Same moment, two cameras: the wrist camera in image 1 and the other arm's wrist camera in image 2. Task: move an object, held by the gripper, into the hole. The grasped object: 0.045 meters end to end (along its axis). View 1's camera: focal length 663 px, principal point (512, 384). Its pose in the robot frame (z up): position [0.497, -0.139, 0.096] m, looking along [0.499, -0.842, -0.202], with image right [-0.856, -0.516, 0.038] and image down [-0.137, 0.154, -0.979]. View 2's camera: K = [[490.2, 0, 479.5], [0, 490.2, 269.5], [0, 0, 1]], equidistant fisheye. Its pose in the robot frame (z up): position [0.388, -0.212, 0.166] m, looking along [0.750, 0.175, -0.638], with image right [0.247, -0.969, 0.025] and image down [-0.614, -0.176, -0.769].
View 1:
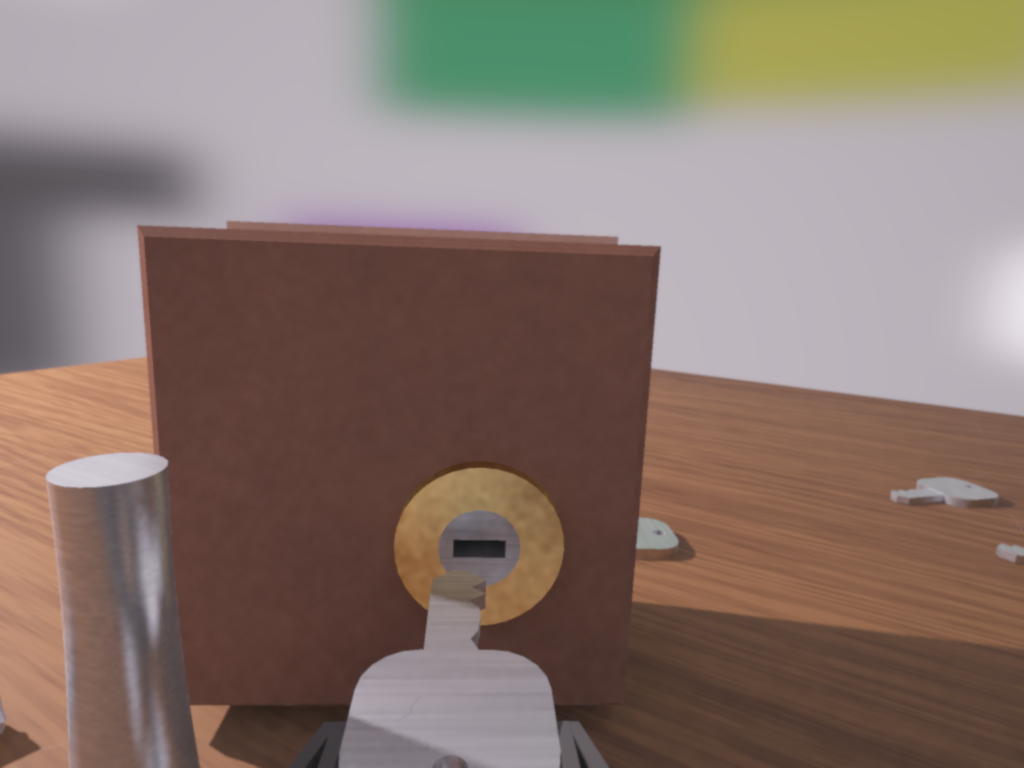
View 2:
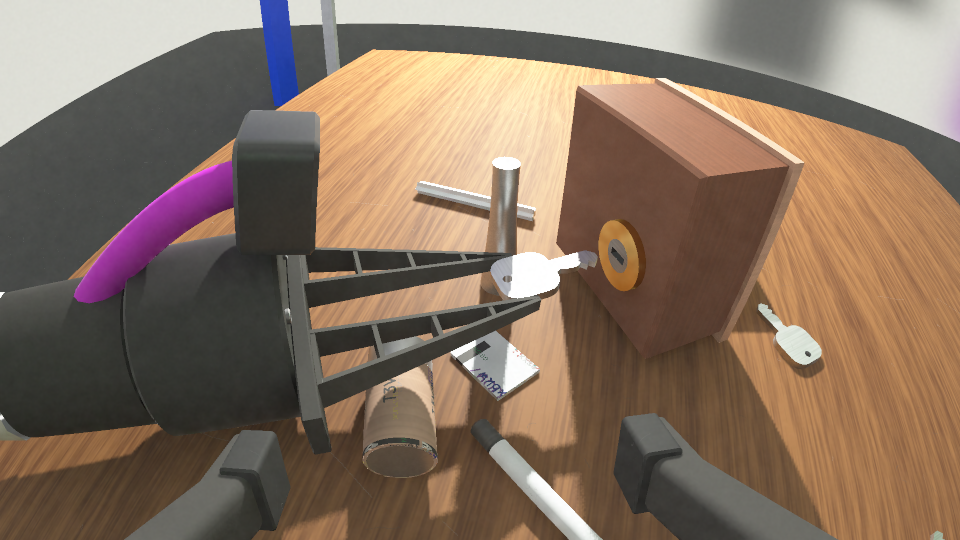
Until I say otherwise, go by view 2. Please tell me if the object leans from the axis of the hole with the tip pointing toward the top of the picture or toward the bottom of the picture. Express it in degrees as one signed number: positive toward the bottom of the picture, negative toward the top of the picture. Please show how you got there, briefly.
Tip at (595, 257)
30 mm back along its center line: (531, 275)
If it were straight, that would be at (531, 271)
The difference has a component of 4.1 px toward the bottom of the picture
At about 2.5 px/mm, that's 4.1 / 2.5 = 1.6 mm
Its rear end leans asin(1.6 / 30) = 3° that way, so its tip points toward the top of the picture
Final answer: -3

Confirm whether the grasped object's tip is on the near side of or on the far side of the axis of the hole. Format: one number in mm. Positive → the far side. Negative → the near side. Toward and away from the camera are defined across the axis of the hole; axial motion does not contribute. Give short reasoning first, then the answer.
View 2: tip at (595, 257), hole at (617, 256)
View 1: tip at (459, 577), hole at (479, 548)
Let g be the gap along the axis, d the offset away from view 2's camera, and s the offset downward in view 2
s ≈ -1.6 mm
In view 2 it looks 9.1 mm out along the axis: 0.85 g + 0.53 d = 9.1
In view 1 it looks -3.4 mm across the axis (right is positive): -0.75 d + 0.66 s = -3.4
Solving: g = 8.8 mm, d = 3.1 mm
Final answer: 3.1

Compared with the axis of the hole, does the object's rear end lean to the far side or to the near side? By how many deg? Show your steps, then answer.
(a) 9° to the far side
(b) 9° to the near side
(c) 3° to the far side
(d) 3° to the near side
If it were straight, the object would be seen about 60° from end-on
It's seen about 63° from end-on
Its rear end leans 63 - 60 = 3° to the far side, so its tip points to the near side
Final answer: c

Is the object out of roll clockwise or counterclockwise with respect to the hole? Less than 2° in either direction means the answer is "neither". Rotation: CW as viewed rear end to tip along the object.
neither

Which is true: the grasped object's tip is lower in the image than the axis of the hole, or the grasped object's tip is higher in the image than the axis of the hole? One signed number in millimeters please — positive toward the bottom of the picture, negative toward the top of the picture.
-1.6

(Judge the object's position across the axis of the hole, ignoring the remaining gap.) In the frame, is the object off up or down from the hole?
up
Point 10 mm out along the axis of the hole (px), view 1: (479, 575)
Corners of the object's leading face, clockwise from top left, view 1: (451, 570), (467, 570), (467, 584), (451, 584)
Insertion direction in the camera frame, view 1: [-0.05, -0.20, 0.98]
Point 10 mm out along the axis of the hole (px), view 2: (597, 260)
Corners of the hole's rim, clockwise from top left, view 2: (612, 246), (624, 259), (622, 265), (611, 252)
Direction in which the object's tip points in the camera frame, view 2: [0.94, -0.26, 0.23]
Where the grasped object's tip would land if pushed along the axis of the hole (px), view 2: (612, 253)
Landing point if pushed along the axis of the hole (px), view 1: (460, 553)
